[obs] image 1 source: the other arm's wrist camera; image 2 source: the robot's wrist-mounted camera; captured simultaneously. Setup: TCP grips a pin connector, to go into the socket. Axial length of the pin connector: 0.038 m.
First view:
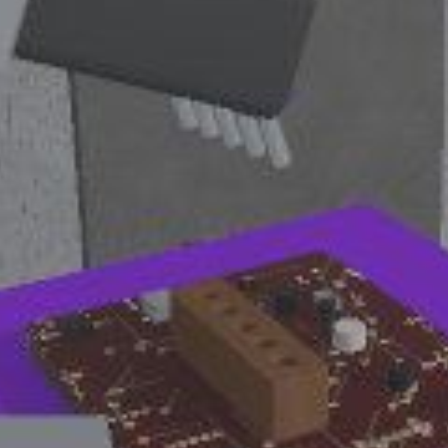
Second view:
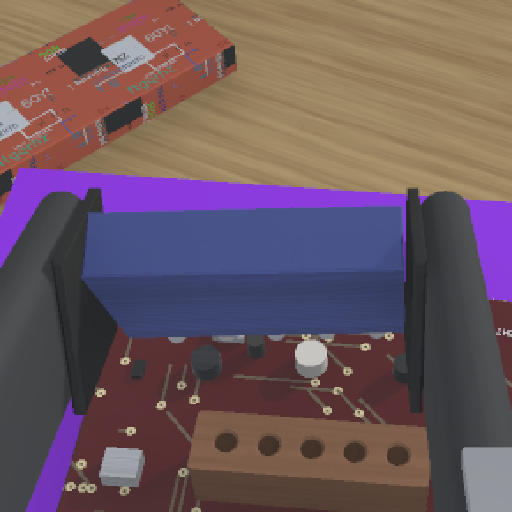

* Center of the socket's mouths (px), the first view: [244, 325]
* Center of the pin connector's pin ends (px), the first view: [234, 142]
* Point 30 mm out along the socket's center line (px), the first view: [241, 180]
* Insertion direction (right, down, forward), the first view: [0.11, 0.94, 0.32]
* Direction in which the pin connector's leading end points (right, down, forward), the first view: [0.39, 0.85, 0.35]
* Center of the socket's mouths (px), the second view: [311, 447]
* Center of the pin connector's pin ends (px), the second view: [276, 331]
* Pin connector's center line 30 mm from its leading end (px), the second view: [251, 263]
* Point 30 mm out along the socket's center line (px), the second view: [306, 359]
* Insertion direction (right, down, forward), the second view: [-0.02, 0.64, 0.77]
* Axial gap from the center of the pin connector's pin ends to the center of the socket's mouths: 35.6 mm
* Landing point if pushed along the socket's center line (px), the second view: [286, 439]
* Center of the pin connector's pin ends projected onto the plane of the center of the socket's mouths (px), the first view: [238, 314]

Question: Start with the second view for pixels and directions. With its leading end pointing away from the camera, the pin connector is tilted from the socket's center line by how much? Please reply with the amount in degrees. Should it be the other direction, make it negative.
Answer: 16

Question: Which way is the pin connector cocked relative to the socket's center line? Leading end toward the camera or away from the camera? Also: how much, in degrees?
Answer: Away, 16°

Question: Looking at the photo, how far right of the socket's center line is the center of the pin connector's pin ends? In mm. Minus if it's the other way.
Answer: -4.4

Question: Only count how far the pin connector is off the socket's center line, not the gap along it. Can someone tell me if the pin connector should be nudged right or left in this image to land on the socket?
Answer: It should be nudged right.

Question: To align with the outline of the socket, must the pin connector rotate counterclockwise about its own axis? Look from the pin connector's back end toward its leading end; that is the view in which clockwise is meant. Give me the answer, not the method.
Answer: No

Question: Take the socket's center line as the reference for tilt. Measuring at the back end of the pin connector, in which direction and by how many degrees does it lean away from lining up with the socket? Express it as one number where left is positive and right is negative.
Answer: +5°

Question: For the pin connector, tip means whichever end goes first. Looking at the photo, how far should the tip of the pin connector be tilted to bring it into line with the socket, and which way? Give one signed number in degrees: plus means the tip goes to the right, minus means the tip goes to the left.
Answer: -5°

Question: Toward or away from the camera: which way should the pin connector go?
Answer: Toward the camera
